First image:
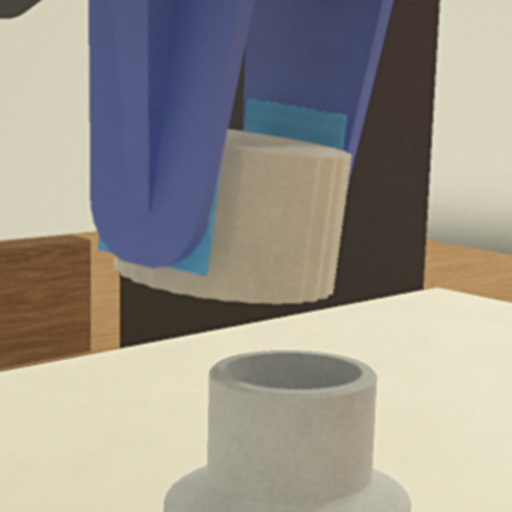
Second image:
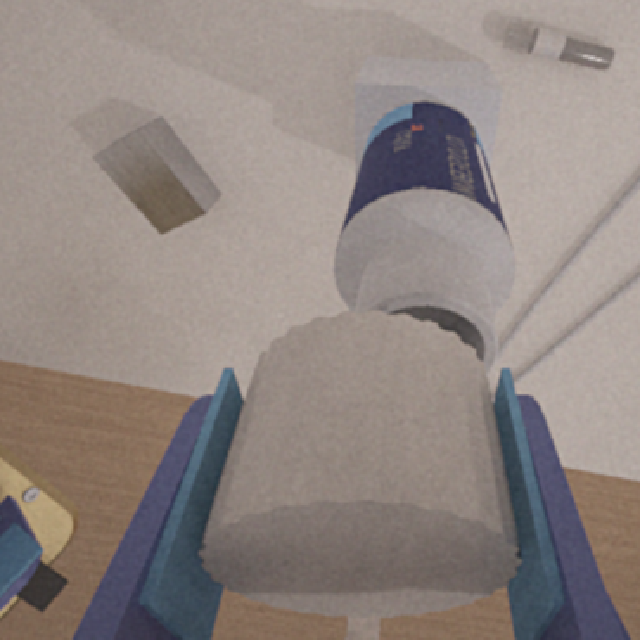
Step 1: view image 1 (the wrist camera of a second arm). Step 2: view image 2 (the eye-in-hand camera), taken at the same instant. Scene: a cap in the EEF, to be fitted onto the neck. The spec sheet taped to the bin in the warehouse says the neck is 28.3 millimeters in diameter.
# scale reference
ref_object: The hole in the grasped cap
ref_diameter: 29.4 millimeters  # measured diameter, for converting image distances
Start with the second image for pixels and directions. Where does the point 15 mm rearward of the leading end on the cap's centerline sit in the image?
(365, 498)
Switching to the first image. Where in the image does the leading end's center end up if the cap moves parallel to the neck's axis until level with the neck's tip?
(223, 372)
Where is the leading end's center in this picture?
(225, 277)
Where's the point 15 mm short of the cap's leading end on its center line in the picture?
(236, 185)
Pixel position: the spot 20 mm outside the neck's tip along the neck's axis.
(298, 253)
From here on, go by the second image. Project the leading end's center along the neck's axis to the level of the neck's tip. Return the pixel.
(379, 316)
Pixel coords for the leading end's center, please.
(371, 391)
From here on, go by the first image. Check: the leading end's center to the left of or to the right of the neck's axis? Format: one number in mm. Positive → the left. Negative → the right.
11.6
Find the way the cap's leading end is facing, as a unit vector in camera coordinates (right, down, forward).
[-0.15, 0.97, 0.19]
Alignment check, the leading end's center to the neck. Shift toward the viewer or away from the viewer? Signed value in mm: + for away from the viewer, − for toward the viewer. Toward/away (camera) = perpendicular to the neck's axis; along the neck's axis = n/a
2.4
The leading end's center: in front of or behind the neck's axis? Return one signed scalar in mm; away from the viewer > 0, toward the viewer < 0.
-2.4
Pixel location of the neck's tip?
(293, 370)
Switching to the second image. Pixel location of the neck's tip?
(423, 351)
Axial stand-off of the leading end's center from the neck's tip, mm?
16.1 mm
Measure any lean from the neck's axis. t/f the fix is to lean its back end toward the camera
true
